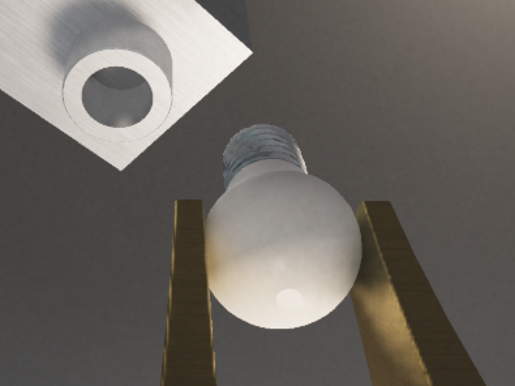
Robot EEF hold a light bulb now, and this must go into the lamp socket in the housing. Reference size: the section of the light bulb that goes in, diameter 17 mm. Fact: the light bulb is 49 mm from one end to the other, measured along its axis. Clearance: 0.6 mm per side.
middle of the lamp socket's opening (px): (117, 98)
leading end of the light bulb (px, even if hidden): (260, 158)
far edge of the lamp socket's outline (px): (120, 127)
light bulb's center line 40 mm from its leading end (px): (282, 266)
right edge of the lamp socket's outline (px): (153, 96)
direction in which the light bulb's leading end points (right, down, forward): [0.05, -0.62, 0.79]
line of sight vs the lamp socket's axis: 35°
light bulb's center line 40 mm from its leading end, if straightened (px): (279, 302)
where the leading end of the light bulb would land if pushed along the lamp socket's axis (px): (250, 79)
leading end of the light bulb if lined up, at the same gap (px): (110, 176)

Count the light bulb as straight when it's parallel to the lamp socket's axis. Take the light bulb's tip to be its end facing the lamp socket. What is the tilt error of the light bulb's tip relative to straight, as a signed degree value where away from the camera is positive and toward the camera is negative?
+12°

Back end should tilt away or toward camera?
away

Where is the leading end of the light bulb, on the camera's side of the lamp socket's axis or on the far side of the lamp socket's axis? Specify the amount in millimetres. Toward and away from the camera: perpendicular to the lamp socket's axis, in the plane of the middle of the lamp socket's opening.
camera's side, 4 mm

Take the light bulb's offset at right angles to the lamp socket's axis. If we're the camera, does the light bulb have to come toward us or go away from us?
away from us

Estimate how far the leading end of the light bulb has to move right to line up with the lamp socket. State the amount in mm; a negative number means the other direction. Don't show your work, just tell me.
-33

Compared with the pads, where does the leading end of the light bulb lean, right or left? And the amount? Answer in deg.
right, 1°
